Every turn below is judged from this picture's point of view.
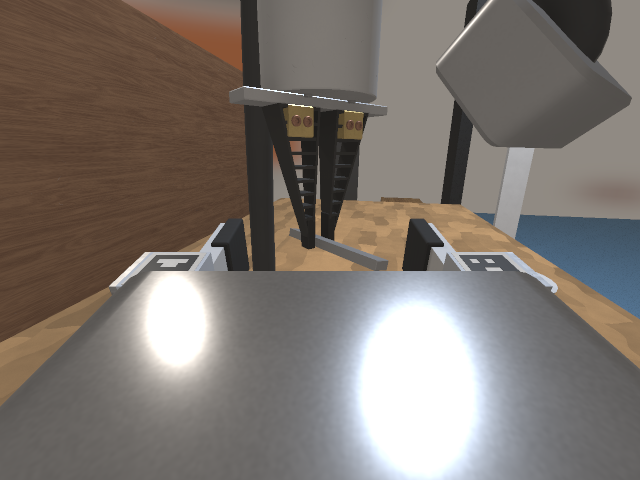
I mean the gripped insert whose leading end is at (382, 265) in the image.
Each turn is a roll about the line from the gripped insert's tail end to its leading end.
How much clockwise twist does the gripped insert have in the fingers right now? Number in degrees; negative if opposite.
13
